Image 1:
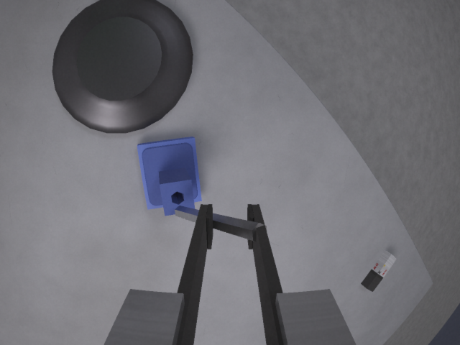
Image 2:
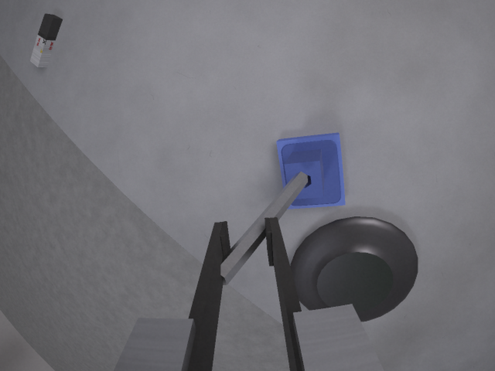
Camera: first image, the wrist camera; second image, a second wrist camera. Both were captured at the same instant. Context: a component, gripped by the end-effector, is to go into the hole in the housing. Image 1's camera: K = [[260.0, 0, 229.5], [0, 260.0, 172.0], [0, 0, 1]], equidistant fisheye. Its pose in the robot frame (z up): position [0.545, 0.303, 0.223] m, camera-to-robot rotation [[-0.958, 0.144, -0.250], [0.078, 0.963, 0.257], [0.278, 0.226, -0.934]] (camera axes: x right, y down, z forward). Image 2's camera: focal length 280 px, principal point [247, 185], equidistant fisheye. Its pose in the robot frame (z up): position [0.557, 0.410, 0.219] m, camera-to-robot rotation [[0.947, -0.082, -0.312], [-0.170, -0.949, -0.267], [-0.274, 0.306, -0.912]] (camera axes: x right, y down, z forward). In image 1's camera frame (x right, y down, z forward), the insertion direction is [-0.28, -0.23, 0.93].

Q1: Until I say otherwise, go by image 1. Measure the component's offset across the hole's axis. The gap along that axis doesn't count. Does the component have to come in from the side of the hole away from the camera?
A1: Yes
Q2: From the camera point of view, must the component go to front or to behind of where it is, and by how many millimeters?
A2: To front, 5 mm
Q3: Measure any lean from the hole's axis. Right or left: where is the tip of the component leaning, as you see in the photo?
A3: left
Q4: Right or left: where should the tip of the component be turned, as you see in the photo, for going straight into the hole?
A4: right
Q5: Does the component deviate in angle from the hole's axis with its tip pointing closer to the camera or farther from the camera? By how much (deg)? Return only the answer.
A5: farther, 10°
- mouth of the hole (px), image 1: [177, 198]
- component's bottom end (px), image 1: [180, 211]
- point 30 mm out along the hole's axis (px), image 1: [182, 214]
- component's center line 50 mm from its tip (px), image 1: [219, 222]
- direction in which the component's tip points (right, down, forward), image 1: [-0.55, 0.02, 0.84]
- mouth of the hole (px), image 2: [304, 180]
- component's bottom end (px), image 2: [301, 177]
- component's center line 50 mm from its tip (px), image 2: [258, 231]
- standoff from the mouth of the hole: 1.2 cm
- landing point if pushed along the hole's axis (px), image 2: [303, 172]
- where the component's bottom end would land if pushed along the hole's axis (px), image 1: [178, 205]
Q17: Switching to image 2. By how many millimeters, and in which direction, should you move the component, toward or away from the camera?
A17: 5 mm away from the camera
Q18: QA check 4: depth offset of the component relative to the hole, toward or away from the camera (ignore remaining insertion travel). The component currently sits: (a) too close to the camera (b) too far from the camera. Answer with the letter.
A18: a
